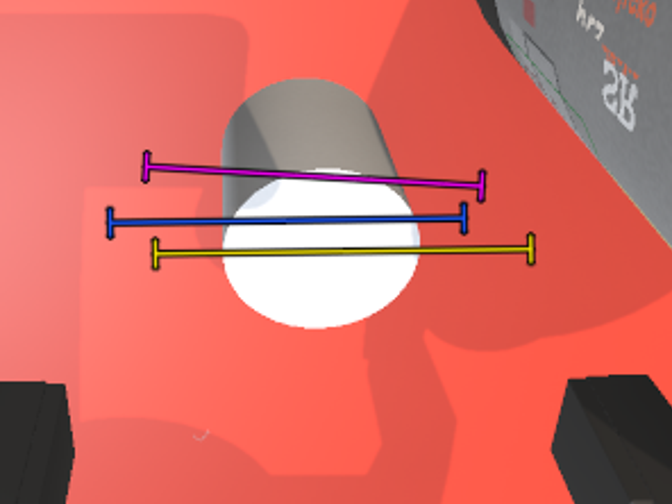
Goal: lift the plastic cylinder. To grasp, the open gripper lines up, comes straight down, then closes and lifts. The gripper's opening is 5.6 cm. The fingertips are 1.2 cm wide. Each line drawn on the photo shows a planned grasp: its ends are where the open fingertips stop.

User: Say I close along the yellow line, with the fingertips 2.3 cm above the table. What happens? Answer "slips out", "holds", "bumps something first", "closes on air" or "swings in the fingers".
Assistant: holds
